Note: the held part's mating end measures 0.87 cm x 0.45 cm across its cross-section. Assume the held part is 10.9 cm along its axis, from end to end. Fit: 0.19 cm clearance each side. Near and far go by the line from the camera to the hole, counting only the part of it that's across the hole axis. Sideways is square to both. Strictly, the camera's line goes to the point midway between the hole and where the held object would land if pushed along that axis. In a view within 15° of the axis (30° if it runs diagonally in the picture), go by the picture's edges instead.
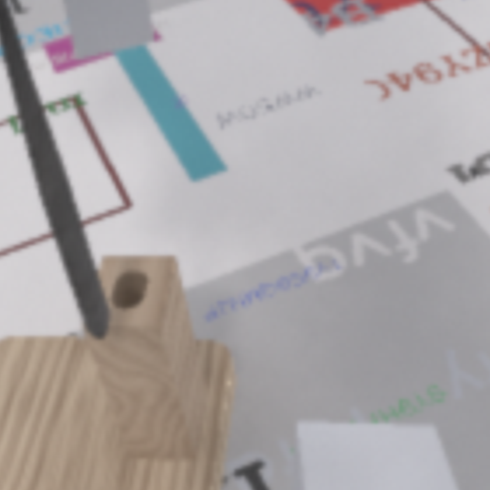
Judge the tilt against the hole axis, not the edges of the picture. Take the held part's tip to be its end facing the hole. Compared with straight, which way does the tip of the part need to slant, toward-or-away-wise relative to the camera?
Away from the camera
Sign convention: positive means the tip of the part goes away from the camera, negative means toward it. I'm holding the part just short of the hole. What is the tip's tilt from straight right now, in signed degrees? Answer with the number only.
-2
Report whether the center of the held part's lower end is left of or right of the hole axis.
left
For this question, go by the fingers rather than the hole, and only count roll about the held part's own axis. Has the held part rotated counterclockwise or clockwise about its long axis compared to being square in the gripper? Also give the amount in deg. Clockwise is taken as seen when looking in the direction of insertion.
Unclear from this view: probably between 36° clockwise and 4° clockwise. I'd look again from closer, or from another side.
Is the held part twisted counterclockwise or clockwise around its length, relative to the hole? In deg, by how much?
Unclear from this view: somewhere between 8° clockwise and 24° counterclockwise. A closer look or another angle would help.
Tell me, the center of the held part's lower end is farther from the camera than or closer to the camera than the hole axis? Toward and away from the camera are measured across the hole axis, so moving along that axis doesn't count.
closer
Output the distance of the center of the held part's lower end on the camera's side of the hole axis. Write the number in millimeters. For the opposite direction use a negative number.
15.2
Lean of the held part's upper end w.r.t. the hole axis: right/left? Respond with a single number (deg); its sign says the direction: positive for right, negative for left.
-1
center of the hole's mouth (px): (129, 289)
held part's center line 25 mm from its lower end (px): (73, 247)
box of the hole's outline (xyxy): [110, 270, 148, 308]
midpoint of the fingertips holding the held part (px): (30, 43)
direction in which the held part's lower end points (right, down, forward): [0.07, 0.73, 0.68]
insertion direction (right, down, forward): [0.05, 0.71, 0.70]
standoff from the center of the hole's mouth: 5.1 mm
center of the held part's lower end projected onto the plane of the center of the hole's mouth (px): (106, 345)
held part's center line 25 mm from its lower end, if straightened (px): (76, 250)
